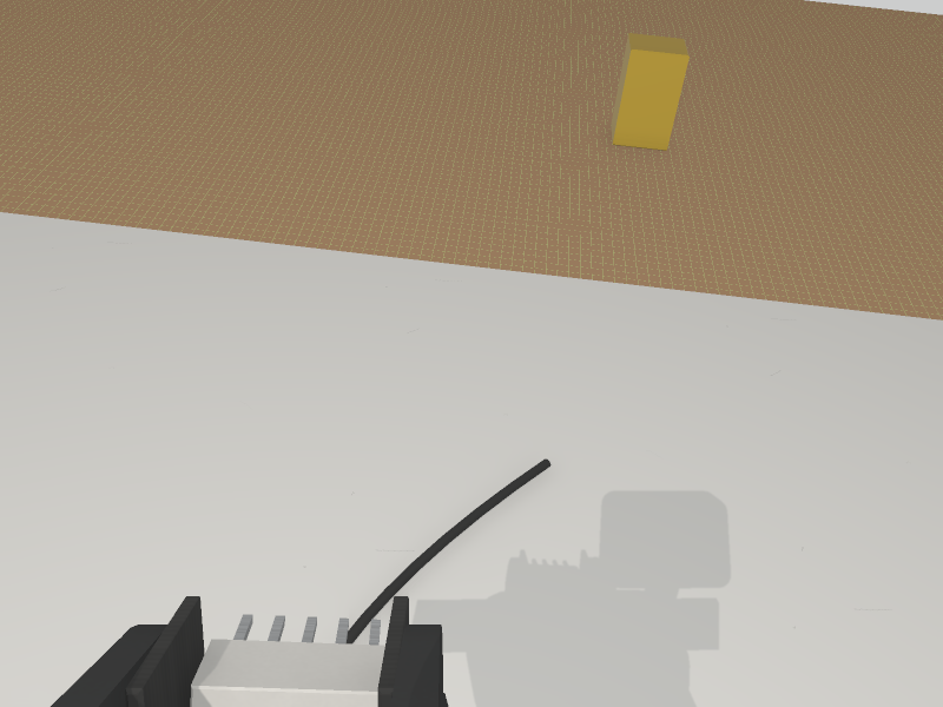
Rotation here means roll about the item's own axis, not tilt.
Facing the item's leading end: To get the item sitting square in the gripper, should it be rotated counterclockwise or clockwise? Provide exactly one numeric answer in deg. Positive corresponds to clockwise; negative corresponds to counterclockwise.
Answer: +4
